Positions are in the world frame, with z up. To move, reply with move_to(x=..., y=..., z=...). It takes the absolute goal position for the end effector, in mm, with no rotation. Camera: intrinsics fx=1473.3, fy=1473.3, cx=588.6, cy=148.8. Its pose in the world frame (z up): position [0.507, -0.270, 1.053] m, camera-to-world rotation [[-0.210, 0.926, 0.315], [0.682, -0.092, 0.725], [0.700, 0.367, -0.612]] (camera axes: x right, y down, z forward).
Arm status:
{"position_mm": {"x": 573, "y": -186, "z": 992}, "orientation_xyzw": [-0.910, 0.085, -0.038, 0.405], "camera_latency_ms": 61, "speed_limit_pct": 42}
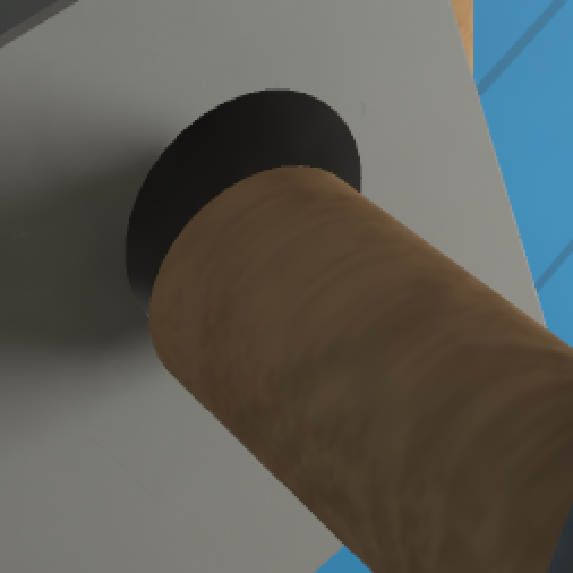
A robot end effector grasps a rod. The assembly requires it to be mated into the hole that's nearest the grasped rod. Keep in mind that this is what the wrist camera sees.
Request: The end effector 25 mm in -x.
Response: move_to(x=548, y=-186, z=992)
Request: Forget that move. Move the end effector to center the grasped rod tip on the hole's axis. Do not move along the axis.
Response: move_to(x=570, y=-183, z=992)
